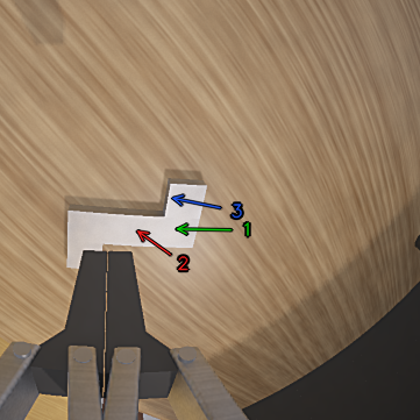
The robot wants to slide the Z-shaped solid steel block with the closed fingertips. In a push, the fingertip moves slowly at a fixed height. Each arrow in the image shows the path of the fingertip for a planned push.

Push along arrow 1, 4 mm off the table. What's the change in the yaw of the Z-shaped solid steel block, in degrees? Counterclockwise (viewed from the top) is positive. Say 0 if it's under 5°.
0
